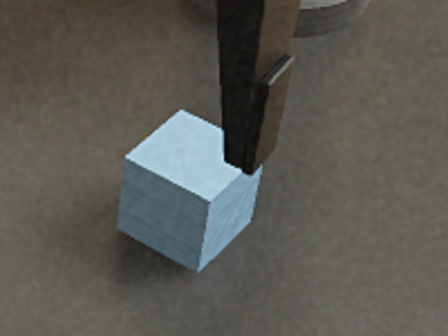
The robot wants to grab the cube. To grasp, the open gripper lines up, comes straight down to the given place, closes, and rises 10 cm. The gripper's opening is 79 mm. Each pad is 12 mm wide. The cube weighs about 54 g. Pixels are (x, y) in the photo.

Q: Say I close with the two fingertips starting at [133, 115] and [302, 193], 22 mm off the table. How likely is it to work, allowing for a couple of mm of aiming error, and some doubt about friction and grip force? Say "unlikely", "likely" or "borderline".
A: borderline
